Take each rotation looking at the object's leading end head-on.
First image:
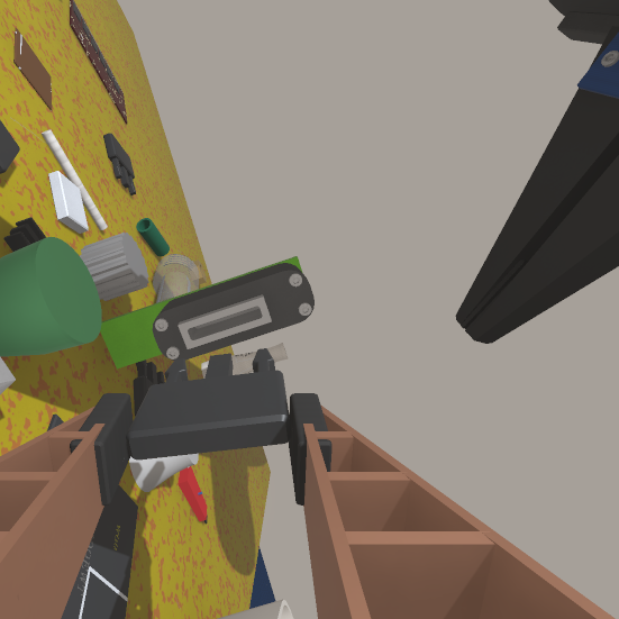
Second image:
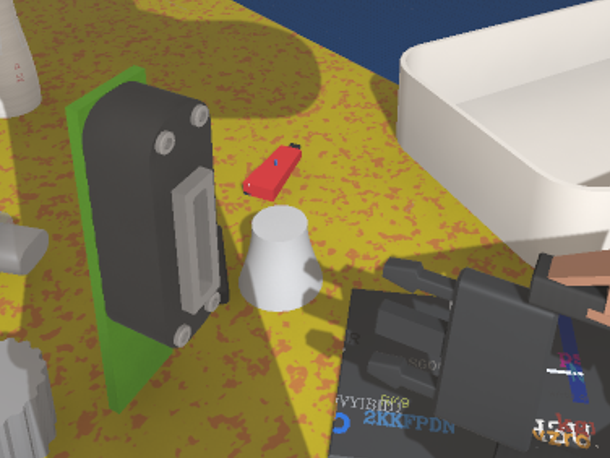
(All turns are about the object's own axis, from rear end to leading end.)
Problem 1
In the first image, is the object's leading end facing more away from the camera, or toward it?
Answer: away
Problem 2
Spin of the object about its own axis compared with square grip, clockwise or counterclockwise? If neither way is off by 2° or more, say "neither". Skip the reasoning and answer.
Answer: clockwise
